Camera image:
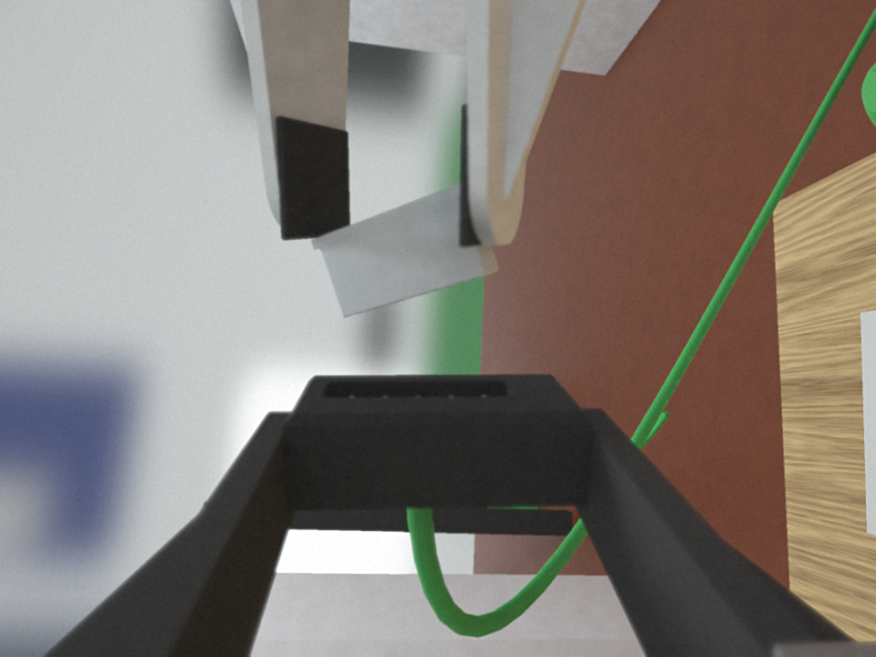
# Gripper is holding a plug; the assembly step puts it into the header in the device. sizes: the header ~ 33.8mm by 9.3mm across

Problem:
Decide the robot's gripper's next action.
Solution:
Tilt the plug's tail end 18° right and 6° to the near side, pivoting on its leading end. Roll it 26° counterclockwise, as seen from its tail end. Shift the plug 14 mm to the near side. Then push it straight in.
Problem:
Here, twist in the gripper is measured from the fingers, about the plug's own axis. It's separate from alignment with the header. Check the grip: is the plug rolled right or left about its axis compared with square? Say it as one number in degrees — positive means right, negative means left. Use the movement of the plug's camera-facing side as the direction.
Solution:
0
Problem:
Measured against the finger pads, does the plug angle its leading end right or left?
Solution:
Right
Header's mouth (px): (418, 388)
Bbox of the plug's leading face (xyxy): [341, 269, 500, 318]
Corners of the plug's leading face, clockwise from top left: (341, 318), (362, 310), (500, 269), (486, 275)
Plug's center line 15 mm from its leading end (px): (395, 222)
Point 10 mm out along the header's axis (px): (418, 335)
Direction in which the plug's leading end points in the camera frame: [0.30, 0.95, 0.11]
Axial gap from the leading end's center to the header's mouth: 15 mm
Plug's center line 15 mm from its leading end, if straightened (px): (418, 218)
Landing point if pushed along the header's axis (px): (418, 367)
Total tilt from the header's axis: 19°
